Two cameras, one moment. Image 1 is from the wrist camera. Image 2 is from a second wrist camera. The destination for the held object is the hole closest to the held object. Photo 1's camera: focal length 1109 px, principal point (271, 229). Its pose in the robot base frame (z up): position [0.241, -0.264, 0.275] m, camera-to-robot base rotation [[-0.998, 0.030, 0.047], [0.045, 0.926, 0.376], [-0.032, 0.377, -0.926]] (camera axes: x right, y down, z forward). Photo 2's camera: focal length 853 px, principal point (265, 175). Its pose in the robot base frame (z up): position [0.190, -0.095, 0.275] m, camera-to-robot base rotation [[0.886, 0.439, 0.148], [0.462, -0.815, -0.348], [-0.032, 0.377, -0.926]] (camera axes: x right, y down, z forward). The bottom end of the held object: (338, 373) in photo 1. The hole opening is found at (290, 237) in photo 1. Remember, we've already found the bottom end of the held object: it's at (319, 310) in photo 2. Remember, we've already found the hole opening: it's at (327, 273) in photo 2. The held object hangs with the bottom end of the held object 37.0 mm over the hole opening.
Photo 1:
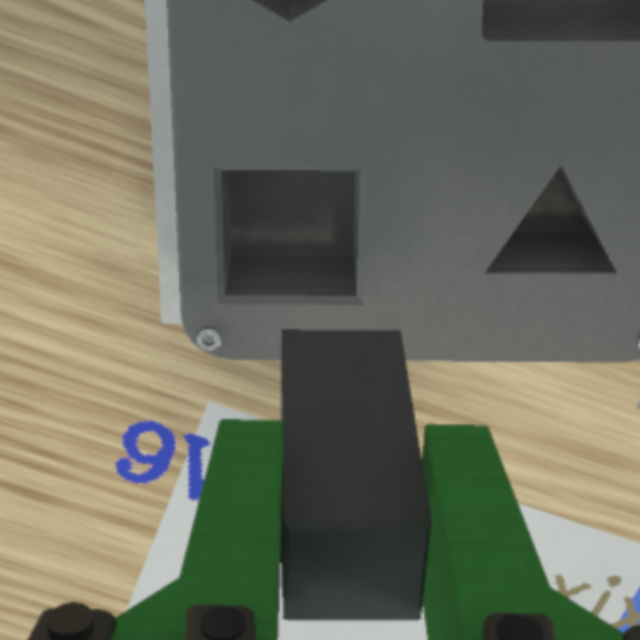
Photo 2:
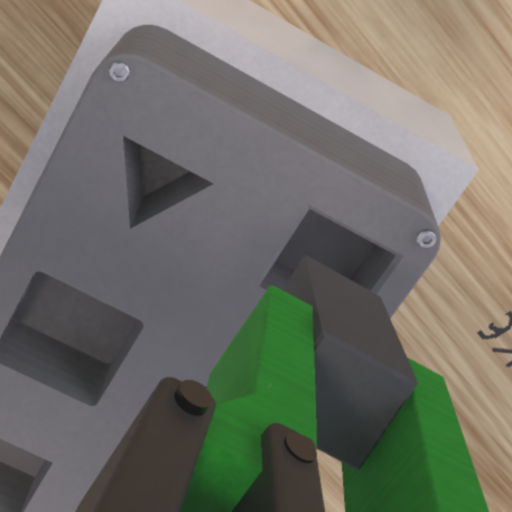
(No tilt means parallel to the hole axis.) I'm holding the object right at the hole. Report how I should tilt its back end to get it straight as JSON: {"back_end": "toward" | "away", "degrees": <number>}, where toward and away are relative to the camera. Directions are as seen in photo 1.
{"back_end": "toward", "degrees": 9.9}
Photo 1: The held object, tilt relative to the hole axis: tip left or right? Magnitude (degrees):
Left, 1.7 degrees
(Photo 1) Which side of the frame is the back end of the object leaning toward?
Right
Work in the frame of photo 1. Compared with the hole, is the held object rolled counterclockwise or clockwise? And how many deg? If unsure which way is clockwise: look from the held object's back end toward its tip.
Clockwise, 1.0 degrees
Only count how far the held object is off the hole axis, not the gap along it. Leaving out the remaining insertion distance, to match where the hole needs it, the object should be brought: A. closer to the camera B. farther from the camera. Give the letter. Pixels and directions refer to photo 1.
A
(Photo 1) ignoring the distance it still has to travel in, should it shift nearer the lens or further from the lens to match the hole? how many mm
nearer the lens, 8.3 mm
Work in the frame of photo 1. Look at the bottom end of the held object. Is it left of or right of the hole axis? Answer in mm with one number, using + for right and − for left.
8.2
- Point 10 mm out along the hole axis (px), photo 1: (289, 258)
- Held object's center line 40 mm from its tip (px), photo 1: (354, 571)
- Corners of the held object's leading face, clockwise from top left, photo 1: (285, 330), (395, 330), (389, 414), (284, 414)
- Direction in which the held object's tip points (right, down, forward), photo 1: [0.00, -0.53, 0.85]
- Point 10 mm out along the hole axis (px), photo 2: (328, 293)
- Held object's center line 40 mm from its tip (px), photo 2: (340, 401)
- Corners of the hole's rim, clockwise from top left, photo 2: (309, 210), (396, 257), (343, 332), (258, 288)
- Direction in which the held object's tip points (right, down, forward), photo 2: [-0.03, -0.22, 0.98]
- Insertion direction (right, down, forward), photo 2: [0.03, -0.38, 0.93]
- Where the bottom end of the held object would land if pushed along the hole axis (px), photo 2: (315, 233)
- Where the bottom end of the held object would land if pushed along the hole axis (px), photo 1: (334, 277)
